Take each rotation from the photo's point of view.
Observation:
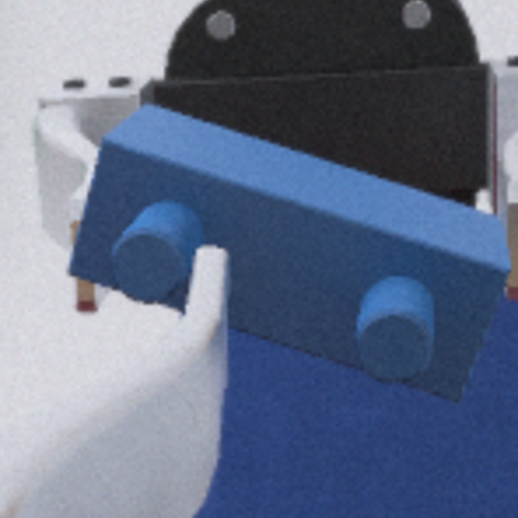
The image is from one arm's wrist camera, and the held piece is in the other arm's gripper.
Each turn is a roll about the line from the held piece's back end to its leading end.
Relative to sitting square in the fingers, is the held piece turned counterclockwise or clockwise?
Clockwise
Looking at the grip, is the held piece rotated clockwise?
Yes
